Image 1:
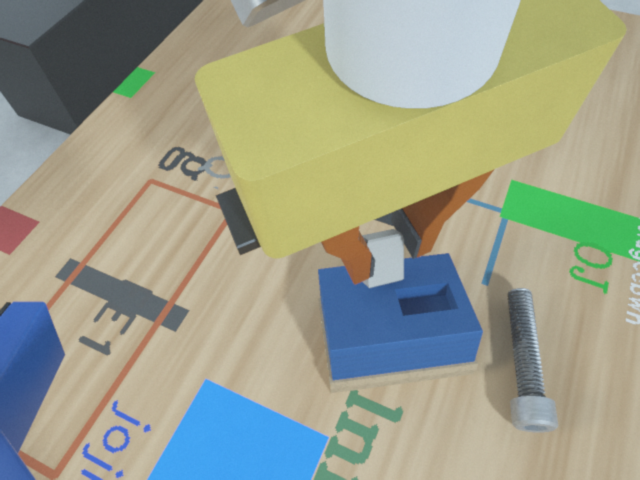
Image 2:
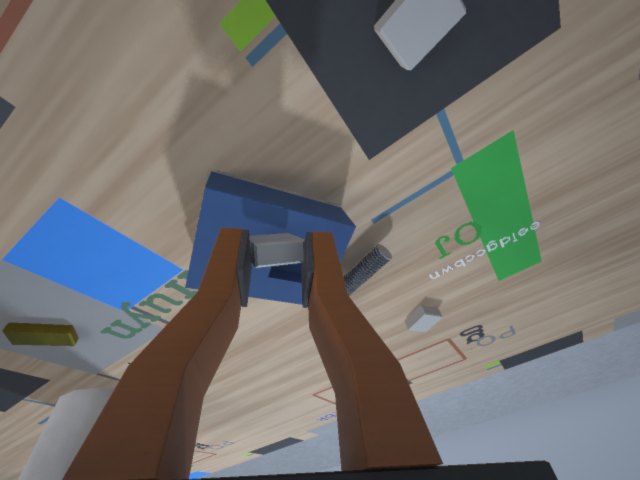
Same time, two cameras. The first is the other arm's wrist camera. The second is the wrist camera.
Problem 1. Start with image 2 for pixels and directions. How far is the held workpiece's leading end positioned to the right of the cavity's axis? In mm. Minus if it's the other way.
-11.0
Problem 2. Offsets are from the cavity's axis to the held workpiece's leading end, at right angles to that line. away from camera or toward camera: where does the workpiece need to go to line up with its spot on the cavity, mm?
away from camera, 18.4 mm
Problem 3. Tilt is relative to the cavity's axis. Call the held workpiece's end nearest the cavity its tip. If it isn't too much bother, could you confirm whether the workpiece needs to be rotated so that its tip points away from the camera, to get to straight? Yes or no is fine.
No
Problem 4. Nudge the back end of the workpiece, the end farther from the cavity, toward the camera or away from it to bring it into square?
Away from it
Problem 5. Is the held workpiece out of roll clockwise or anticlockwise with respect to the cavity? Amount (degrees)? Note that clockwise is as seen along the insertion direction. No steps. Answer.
Anticlockwise, 16 deg
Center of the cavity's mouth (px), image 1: [426, 298]
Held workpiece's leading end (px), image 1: [382, 281]
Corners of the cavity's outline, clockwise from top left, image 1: [395, 289], [448, 282], [458, 308], [402, 315]
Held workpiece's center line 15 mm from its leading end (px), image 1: [381, 251]
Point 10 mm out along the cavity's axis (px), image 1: [428, 284]
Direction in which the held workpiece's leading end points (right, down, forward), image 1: [0.06, 0.92, 0.38]
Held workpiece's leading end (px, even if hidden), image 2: [267, 244]
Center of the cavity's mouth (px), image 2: [298, 268]
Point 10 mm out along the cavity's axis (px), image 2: [302, 280]
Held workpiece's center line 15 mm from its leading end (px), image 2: [275, 249]
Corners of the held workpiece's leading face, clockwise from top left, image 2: [247, 237], [286, 234], [286, 250], [248, 253]
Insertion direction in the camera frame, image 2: [-0.20, -0.48, 0.85]
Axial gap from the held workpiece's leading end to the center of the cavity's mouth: 3.5 mm
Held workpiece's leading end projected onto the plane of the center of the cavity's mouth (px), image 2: [267, 240]
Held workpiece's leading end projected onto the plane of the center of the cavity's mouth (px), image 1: [381, 286]
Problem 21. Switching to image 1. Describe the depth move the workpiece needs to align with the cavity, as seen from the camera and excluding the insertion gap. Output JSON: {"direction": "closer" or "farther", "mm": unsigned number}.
{"direction": "closer", "mm": 5.0}
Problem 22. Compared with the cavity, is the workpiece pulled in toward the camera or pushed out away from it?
Pushed out
